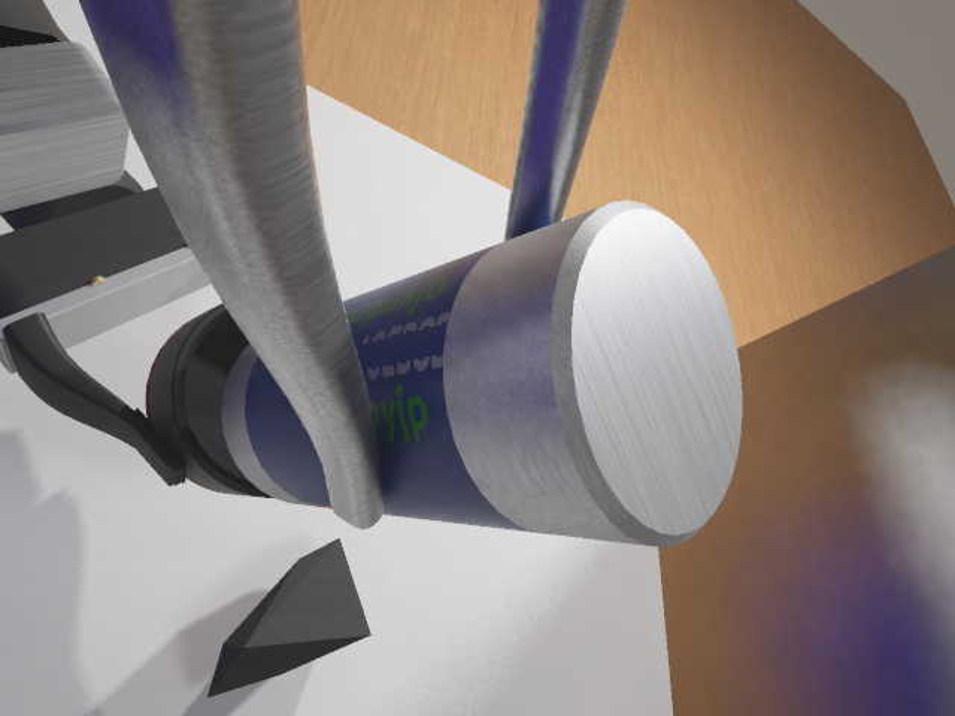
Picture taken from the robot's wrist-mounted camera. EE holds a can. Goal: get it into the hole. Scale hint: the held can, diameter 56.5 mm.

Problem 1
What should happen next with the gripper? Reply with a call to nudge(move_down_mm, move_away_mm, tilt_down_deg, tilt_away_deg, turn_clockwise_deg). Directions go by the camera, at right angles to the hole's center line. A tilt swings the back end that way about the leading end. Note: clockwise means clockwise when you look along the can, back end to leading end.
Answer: nudge(-7.2, -3.5, 0, 0, 0)

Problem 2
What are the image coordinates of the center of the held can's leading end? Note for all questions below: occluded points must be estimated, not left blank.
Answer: [312, 411]

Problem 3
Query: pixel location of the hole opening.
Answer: [282, 392]

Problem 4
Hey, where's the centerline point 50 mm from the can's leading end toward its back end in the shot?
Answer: [409, 399]

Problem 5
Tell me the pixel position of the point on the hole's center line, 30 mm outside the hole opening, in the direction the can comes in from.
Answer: [330, 383]

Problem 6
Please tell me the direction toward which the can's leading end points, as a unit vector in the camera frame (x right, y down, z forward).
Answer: [-0.68, 0.12, 0.72]

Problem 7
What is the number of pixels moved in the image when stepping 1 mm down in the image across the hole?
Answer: 3.1

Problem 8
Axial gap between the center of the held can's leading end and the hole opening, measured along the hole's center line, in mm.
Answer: 10.9 mm

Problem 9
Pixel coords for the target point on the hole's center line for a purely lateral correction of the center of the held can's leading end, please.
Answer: [298, 389]

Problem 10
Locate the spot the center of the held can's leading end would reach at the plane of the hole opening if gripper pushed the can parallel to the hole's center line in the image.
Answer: [295, 413]
